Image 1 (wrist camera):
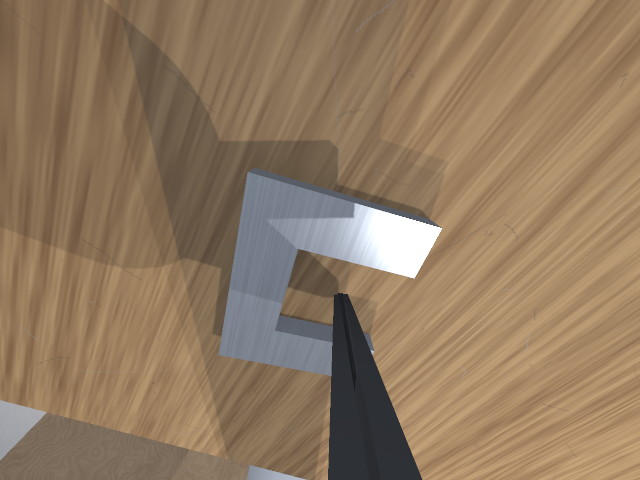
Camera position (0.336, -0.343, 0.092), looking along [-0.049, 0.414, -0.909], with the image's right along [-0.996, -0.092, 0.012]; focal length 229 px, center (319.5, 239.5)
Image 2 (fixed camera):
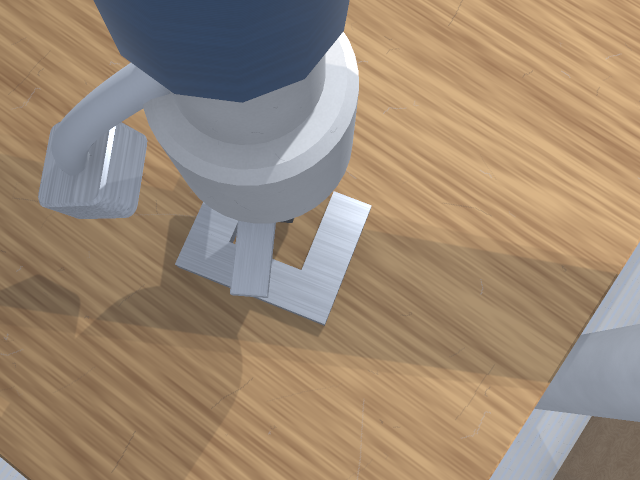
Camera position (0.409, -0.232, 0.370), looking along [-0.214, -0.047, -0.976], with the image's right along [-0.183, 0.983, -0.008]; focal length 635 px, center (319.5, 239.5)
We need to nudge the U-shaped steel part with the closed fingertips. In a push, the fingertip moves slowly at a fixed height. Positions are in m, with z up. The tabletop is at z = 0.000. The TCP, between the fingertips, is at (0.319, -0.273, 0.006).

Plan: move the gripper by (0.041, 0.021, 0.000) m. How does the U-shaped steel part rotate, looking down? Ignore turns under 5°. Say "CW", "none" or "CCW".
CW

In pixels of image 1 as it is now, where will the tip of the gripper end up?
(253, 328)

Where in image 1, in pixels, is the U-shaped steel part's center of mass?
(303, 290)

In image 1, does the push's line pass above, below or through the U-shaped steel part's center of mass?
Below it

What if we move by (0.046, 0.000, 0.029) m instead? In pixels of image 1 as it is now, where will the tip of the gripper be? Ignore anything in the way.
(215, 347)
